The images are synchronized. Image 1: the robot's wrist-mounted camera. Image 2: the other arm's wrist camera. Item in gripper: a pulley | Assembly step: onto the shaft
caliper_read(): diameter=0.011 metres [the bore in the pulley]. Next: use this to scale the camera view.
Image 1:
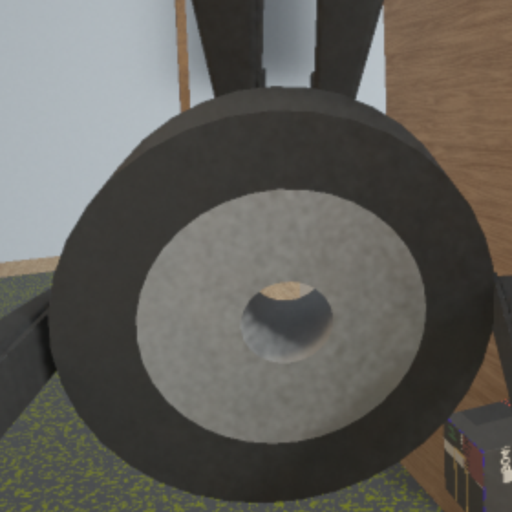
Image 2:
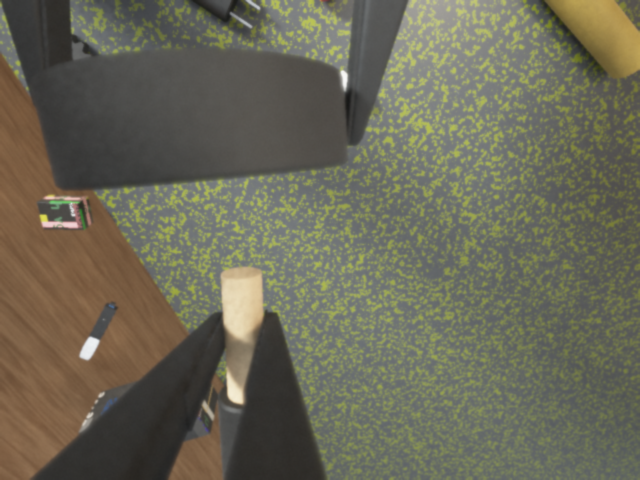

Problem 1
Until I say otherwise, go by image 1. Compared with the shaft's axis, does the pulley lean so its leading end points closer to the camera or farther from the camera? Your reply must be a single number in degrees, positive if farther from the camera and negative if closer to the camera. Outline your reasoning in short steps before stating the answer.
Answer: Leading end at [286, 265]
10 mm back along its center line: [287, 299]
If it were straight, that would be at [280, 300]
The difference has a component of 1.7 px closer to the camera
At about 6.96 px/mm, that's 1.7 / 6.96 = 0.2 mm
Its back end leans asin(0.2 / 10) = 1° that way, so its leading end points farther from the camera
Answer: +1
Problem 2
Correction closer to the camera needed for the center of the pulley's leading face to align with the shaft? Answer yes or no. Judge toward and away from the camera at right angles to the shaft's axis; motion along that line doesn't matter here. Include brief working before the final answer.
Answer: Image 1: leading end at [286, 265], shaft at [277, 227]
Image 2: leading end at [216, 174], shaft at [241, 272]
Let g be the gap along the axis, d the offset away from image 1's camera, and s the offset to the right in image 1
s ≈ 2.7 mm
In image 1 it looks 5.1 mm out along the axis: 0.4 g + 0.92 d - 0.03 s = 5.1
In image 2 it looks 20.0 mm out along the axis: 0.95 g + 0.28 d + 0.11 s = 20.0
Solving: g = 21.9 mm, d = -3.9 mm
Answer: no
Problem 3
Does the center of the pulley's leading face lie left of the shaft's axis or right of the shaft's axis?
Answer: right
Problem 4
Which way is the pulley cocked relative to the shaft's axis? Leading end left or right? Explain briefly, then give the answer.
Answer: Leading end at [286, 265]
10 mm back along its center line: [287, 299]
If it were straight, that would be at [280, 300]
The difference has a component of 6.4 px right
At about 7.8 px/mm, that's 6.4 / 7.8 = 0.8 mm
Its back end leans asin(0.8 / 10) = 5° that way, so its leading end points left
Answer: left
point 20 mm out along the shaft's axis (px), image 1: [264, 280]
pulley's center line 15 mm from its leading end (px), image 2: [205, 95]
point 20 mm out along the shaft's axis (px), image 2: [237, 182]
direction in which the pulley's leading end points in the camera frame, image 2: [0.08, 0.97, 0.23]
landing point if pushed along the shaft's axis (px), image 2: [222, 277]
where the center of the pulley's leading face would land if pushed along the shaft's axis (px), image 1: [296, 210]
